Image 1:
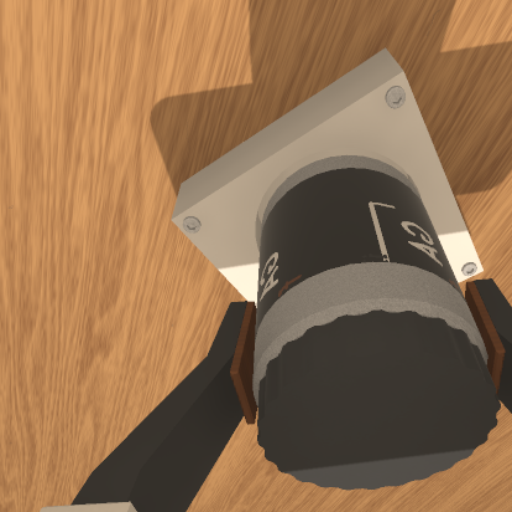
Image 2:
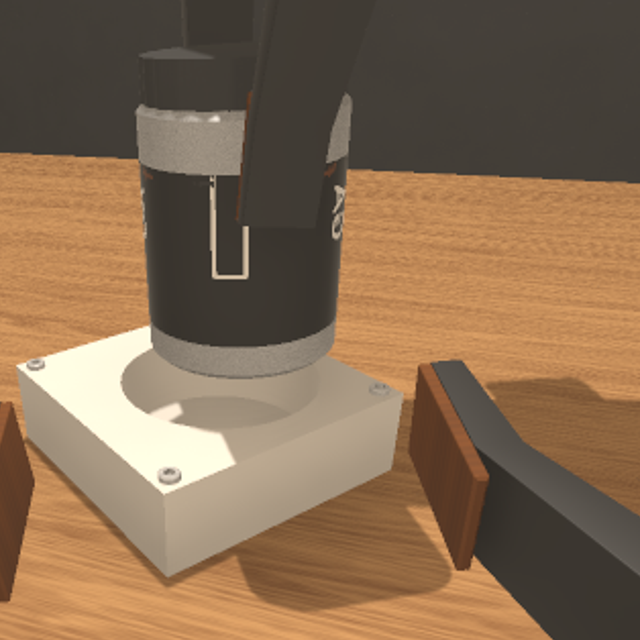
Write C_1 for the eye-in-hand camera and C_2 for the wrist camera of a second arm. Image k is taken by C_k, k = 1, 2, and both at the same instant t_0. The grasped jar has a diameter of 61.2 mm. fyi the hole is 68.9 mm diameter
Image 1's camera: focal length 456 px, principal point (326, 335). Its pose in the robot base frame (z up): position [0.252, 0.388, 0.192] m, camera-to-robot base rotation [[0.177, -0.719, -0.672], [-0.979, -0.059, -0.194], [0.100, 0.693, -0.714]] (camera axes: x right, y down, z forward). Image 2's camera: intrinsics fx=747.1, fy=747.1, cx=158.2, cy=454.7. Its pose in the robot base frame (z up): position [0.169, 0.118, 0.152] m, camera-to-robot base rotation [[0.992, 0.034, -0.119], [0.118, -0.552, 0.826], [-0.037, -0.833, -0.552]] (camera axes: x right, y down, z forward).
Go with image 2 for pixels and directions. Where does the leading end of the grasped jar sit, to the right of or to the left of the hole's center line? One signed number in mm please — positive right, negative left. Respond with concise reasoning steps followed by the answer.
Leading end at (241, 341), hole at (219, 376)
Gap along the axis ≈ 12.6 mm
Pushed straight in, it lands at (240, 374)
Its miss has a component of 21.2 px right
Scale that way ≈ 2.89 px/mm
Offset = 21.2 / 2.89 = 7.3 mm
Final answer: 7.3
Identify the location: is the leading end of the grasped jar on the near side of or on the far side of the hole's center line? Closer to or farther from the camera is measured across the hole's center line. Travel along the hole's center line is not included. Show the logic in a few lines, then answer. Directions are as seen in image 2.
Image 2: leading end at (241, 341), hole at (219, 376)
Image 1: leading end at (343, 233), hole at (340, 232)
Let g be the gap along the axis, d the offset away from image 2's camera, and s the offset to the right in image 2
s ≈ 7.3 mm
In image 2 it looks 11.9 mm out along the axis: 0.89 g + 0.46 d - 0.01 s = 11.9
In image 1 it looks 1.0 mm across the axis (right is positive): -0.93 d + 0.36 s = 1.0
Solving: g = 12.5 mm, d = 1.8 mm
Final answer: far side
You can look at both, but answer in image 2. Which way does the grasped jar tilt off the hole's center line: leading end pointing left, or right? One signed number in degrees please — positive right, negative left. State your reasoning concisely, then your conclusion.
Leading end at (241, 341)
50 mm back along its center line: (242, 188)
If it were straight, that would be at (245, 189)
The difference has a component of 3.6 px left
At about 3.33 px/mm, that's 3.6 / 3.33 = 1.1 mm
Its back end leans asin(1.1 / 50) = 1° that way, so its leading end points right
Final answer: 1
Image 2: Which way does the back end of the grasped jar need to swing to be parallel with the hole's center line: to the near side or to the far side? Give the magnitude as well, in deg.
near side, 1 degree
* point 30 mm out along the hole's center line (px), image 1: (350, 277)
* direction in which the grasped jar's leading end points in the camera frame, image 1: [-0.07, -0.71, 0.70]
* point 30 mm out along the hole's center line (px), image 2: (220, 294)
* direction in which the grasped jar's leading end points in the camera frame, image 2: [0.06, 0.85, 0.53]
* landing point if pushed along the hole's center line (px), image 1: (339, 216)
